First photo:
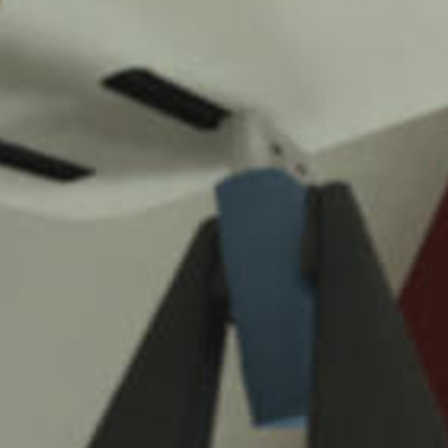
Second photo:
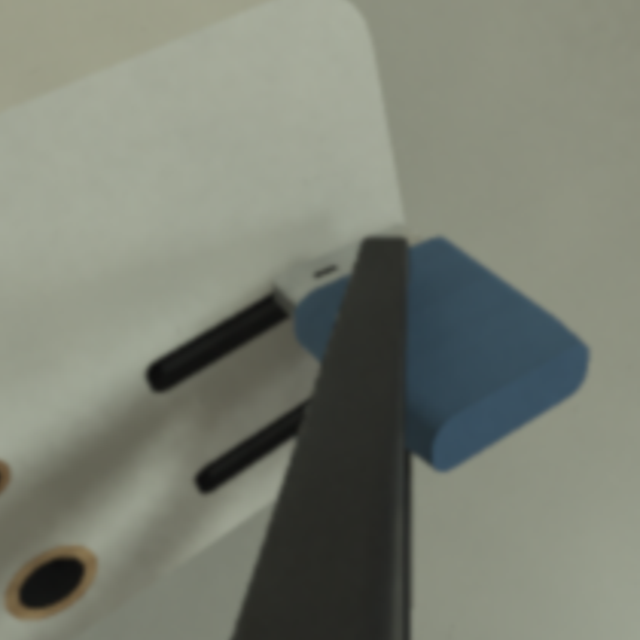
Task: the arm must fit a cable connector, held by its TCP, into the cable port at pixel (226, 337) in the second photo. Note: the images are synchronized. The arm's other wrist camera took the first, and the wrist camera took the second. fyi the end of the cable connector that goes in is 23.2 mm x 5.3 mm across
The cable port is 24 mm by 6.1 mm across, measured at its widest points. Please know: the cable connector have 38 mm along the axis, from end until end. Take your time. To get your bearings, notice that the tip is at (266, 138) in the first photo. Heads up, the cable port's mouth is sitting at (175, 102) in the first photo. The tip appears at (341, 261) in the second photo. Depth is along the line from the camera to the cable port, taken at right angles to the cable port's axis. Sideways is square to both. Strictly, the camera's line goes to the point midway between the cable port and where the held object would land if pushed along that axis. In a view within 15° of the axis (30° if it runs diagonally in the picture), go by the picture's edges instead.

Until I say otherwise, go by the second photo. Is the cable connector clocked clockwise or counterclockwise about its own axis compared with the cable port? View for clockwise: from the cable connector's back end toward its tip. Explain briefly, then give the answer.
Across its tip, its midline runs from (272, 290) to (405, 234)
Matched to the cable port, that would run from (274, 299) to (404, 225)
So it's rolled about 8° clockwise
Answer: Clockwise

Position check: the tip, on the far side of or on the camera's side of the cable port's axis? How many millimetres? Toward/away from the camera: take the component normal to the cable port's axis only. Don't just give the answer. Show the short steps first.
The second photo: tip at (341, 261), cable port at (226, 337)
The first photo: tip at (266, 138), cable port at (175, 102)
Let g be the gap along the axis, d the offset away from the second photo's camera, and s the offset downward in the second photo
s ≈ -19.0 mm
In the second photo it looks 3.3 mm out along the axis: 0.69 g + 0.72 d + 0.07 s = 3.3
In the first photo it looks 6.7 mm out along the axis: 0.92 g + 0.31 d - 0.24 s = 6.7
Solving: g = 0.2 mm, d = 6.2 mm
Answer: 6.2 mm to the far side

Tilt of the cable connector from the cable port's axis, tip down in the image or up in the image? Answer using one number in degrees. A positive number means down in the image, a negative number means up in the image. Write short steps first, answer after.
Tip at (341, 261)
30 mm back along its center line: (472, 370)
If it were straight, that would be at (474, 366)
The difference has a component of 3.9 px down in the image
At about 7.89 px/mm, that's 3.9 / 7.89 = 0.5 mm
Its back end leans asin(0.5 / 30) = 1° that way, so its tip points up in the image
Answer: -1
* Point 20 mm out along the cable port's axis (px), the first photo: (202, 264)
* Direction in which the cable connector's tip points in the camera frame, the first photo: [-0.19, -0.93, 0.31]
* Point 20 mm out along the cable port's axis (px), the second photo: (302, 416)
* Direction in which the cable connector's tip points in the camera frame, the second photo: [-0.63, -0.45, 0.63]
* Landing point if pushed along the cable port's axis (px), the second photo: (340, 260)
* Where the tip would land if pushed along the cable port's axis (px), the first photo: (266, 136)

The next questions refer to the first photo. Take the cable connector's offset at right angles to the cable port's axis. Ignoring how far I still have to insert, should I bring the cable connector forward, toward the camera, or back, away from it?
I should bring it forward.
